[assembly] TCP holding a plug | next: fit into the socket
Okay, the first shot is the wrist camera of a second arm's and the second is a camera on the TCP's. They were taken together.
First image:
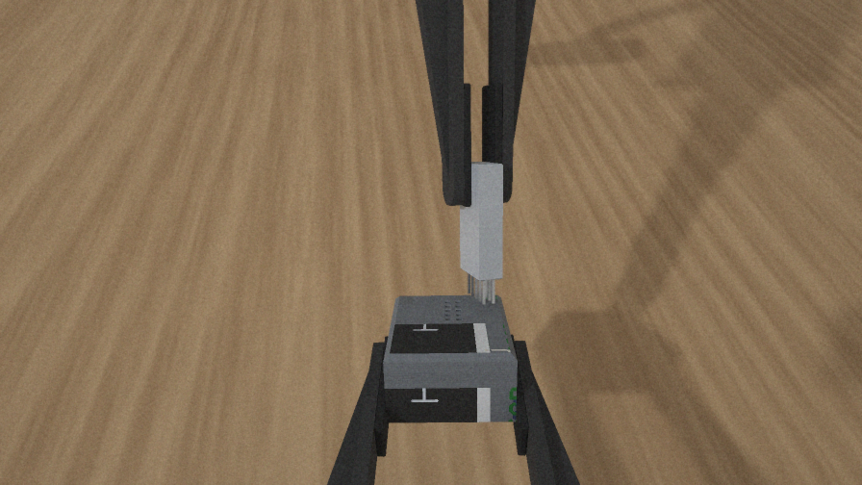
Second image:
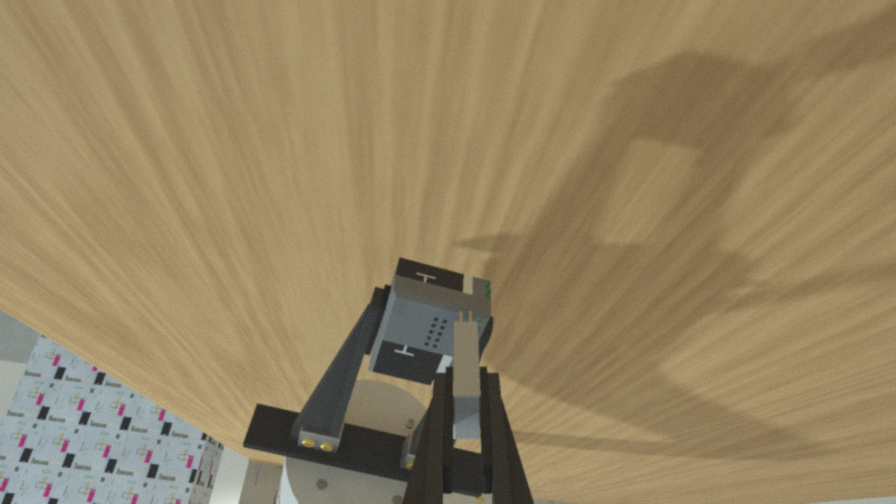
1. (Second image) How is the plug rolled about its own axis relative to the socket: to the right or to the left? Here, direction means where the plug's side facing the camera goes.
Left

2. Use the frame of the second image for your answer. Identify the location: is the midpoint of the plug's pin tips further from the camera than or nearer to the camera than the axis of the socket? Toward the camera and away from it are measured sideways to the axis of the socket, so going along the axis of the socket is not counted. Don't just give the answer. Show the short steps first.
The second image: tip at (465, 327), socket at (435, 333)
The first image: tip at (480, 298), socket at (453, 310)
Let g be the gap along the axis, d the offset away from the second image's camera, and s the offset to the right in the second image
s ≈ 8.2 mm
In the second image it looks -2.4 mm out along the axis: 0.69 g + 0.72 d - 0.03 s = -2.4
In the first image it looks 3.0 mm out along the axis: 0.91 g - 0.4 d + 0.1 s = 3.0
Solving: g = 0.8 mm, d = -3.7 mm
So: Nearer

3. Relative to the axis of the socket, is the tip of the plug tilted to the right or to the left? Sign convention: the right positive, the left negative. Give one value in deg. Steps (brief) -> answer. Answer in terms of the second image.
Tip at (465, 327)
30 mm back along its center line: (466, 405)
If it were straight, that would be at (462, 414)
The difference has a component of 3.5 px to the right
At about 4.26 px/mm, that's 3.5 / 4.26 = 0.8 mm
Its back end leans asin(0.8 / 30) = 2° that way, so its tip points to the left
So: -2

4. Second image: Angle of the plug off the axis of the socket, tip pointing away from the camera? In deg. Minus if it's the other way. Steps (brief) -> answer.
If it were straight, the plug would be seen about 43° from end-on
It's seen about 37° from end-on
Its back end leans 43 - 37 = 6° nearer to the camera, so its tip points further from the camera
So: +6
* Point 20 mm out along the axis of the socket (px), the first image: (452, 232)
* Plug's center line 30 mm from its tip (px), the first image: (480, 180)
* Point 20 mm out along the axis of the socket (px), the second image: (430, 387)
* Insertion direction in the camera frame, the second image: [0.05, -0.58, 0.81]
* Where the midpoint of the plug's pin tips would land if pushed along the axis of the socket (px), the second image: (465, 325)
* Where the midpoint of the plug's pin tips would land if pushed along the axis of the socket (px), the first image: (480, 300)
